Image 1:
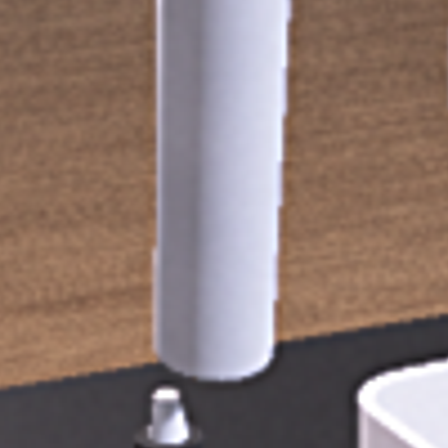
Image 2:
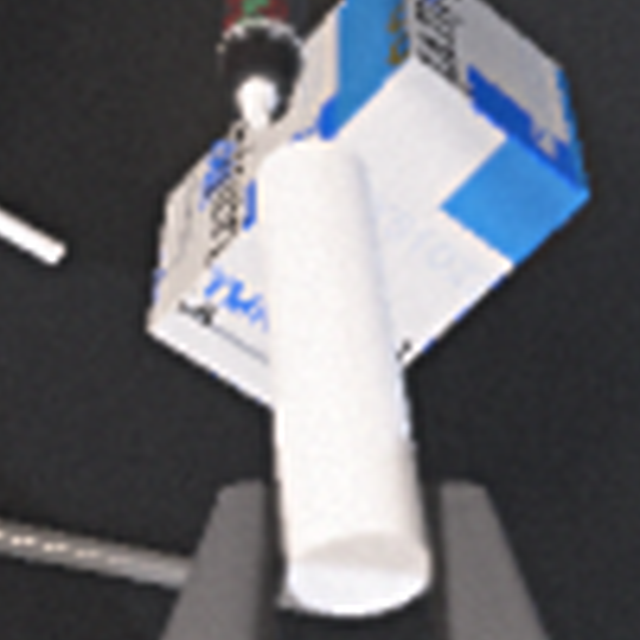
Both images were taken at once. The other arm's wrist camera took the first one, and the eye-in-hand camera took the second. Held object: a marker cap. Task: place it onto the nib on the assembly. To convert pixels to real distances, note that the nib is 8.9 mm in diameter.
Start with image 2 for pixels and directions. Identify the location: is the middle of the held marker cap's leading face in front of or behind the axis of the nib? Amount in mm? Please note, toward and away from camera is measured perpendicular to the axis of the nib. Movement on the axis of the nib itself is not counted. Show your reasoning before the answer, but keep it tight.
Image 2: leading end at [312, 183], nib at [256, 119]
Image 1: leading end at [213, 350], nib at [166, 394]
Let g be the gap along the axis, d the offset away from image 2's camera, and s the offset to the right in image 2
s ≈ 6.8 mm
In image 2 it looks 6.4 mm out along the axis: 0.5 g + 0.87 d - 0.03 s = 6.4
In image 1 it looks 4.7 mm out along the axis: 0.92 g - 0.38 d - 0.11 s = 4.7
Solving: g = 7.3 mm, d = 3.4 mm
=> 3.4 mm behind
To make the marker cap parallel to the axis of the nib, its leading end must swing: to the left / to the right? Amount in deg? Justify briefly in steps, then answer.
Leading end at [312, 183]
50 mm back along its center line: [354, 531]
If it were straight, that would be at [303, 482]
The difference has a component of 56.1 px to the right
At about 10.77 px/mm, that's 56.1 / 10.77 = 5.2 mm
Its tail end leans asin(5.2 / 50) = 6° that way, so its leading end points to the left
=> 6° right
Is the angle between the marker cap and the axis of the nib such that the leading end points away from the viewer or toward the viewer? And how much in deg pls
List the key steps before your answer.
If it were straight, the marker cap would be seen about 32° from end-on
It's seen about 40° from end-on
Its tail end leans 40 - 32 = 8° away from the viewer, so its leading end points toward the viewer
=> 8° toward
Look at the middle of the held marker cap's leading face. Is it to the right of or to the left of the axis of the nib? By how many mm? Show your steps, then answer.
Leading end at [312, 183], nib at [256, 119]
Gap along the axis ≈ 7.3 mm
Pushed straight on, it lands at [313, 150]
Its miss has a component of 58.3 px to the right
Scale that way ≈ 8.55 px/mm
Offset = 58.3 / 8.55 = 6.8 mm
=> 6.8 mm right
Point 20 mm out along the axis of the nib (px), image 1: [155, 228]
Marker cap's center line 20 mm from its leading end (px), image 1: [218, 189]
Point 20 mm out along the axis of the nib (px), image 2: [248, 215]
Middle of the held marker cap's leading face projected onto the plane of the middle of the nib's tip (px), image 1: [216, 410]
